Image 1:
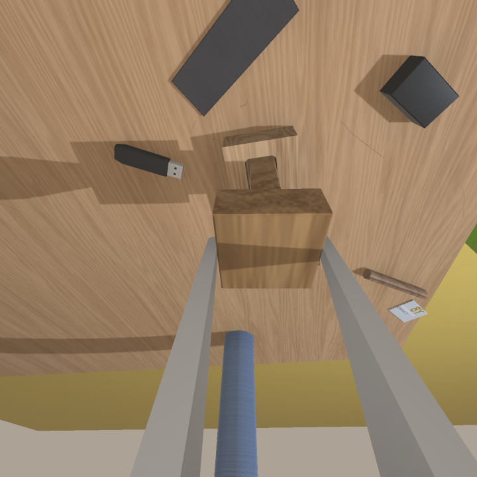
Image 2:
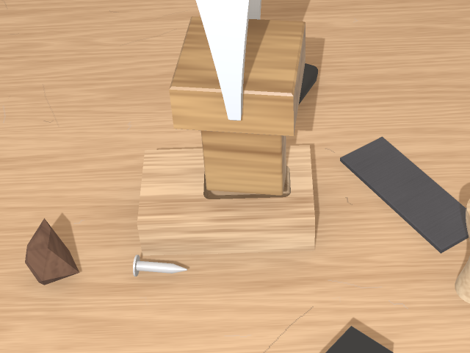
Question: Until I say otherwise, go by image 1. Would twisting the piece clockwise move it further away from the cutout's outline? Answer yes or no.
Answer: Yes

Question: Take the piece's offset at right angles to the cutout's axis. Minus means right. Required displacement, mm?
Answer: -1 mm

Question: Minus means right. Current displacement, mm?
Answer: 1 mm
